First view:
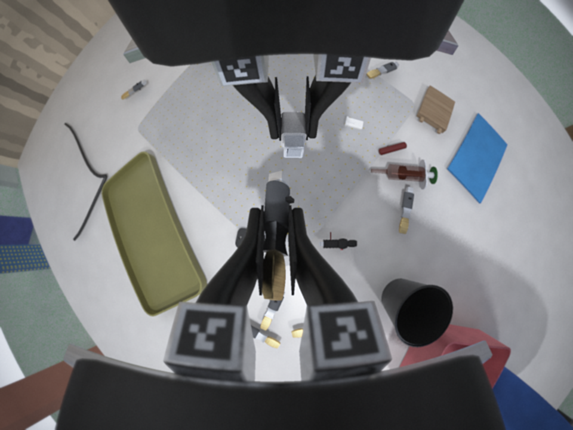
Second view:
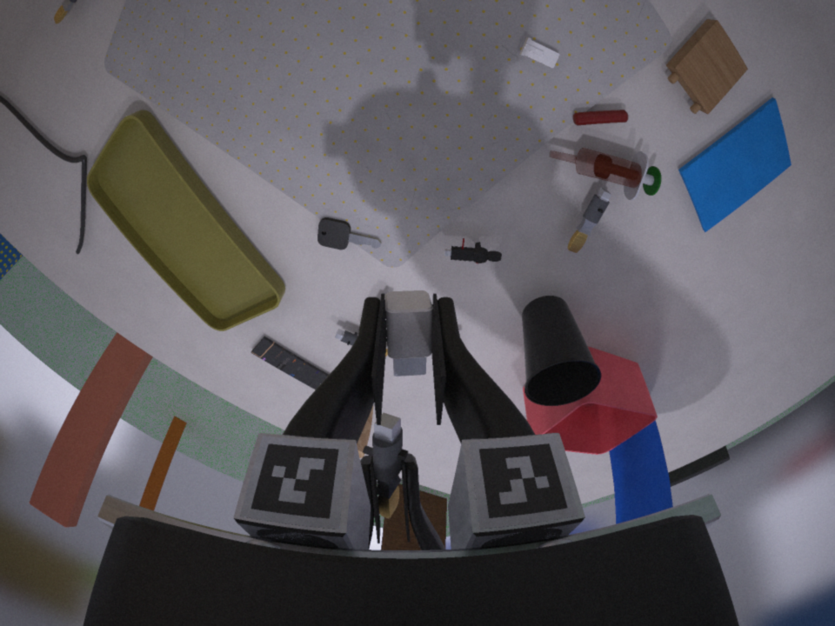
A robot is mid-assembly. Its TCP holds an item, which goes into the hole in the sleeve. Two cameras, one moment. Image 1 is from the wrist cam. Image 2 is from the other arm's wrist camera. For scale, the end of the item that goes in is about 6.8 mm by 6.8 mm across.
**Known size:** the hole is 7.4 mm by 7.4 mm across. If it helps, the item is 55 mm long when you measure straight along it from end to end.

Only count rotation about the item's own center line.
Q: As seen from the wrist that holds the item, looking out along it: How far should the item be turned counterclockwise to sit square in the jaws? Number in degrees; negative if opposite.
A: -29
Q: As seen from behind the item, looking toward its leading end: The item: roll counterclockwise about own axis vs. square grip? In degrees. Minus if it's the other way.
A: +29
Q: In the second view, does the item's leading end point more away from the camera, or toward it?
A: toward
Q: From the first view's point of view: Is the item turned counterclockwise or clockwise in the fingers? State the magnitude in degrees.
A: counterclockwise, 29°
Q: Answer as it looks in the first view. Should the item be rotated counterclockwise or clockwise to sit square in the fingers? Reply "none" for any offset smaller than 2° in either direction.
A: clockwise
